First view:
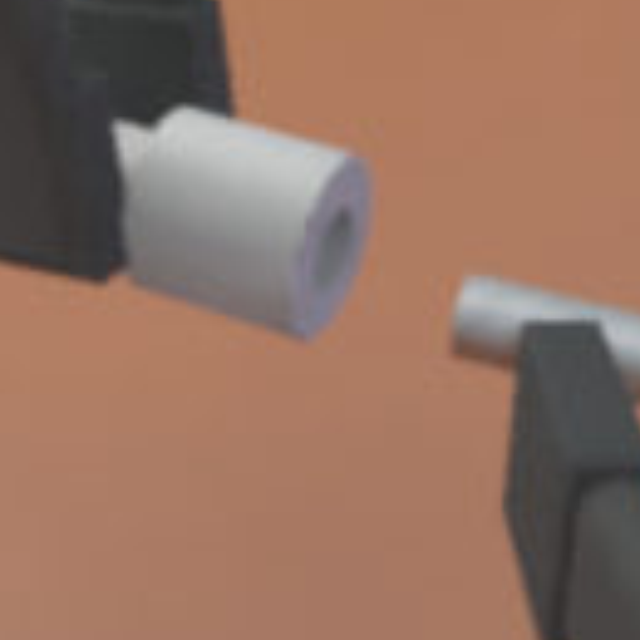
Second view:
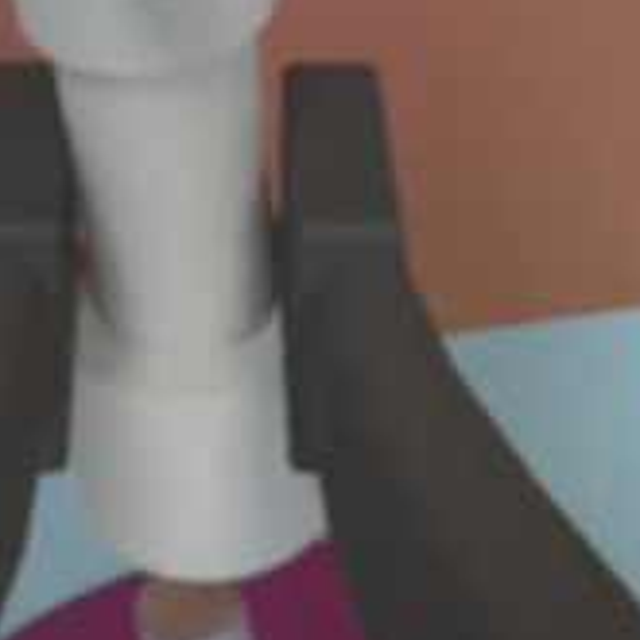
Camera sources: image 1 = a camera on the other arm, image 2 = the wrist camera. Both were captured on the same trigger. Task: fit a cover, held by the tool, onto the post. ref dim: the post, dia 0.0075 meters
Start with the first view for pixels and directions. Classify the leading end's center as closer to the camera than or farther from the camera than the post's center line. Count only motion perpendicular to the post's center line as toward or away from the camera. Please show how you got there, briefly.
The first view: leading end at (333,250), post at (463,315)
The second view: leading end at (213,479), post at (187,605)
Let g be the gap along the axis, d the offset away from the first view's camera, and s the offset downward in the first view
s ≈ -2.8 mm
In the first view it looks 12.6 mm out along the axis: 0.98 g - 0.18 d = 12.6
In the second view it looks 4.0 mm across the axis (right is positive): 0.93 d - 0.37 s = 4.0
Solving: g = 13.4 mm, d = 3.2 mm
Final answer: Farther

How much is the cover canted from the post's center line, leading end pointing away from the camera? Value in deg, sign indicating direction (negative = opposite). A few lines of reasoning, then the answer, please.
Leading end at (333,250)
10 mm back along its center line: (234,220)
If it were straight, that would be at (230,224)
The difference has a component of 2.5 px farther from the camera
At about 3.24 px/mm, that's 2.5 / 3.24 = 0.8 mm
Its tail end leans asin(0.8 / 10) = 5° that way, so its leading end points closer to the camera
Final answer: -5
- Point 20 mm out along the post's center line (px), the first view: (247,260)
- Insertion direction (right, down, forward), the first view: [0.91, 0.25, -0.32]
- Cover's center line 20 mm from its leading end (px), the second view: (184,263)
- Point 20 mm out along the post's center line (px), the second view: (130,416)
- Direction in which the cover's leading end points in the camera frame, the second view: [0.10, 0.76, 0.64]
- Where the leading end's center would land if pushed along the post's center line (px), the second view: (246,603)
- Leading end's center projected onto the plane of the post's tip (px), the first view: (477,285)
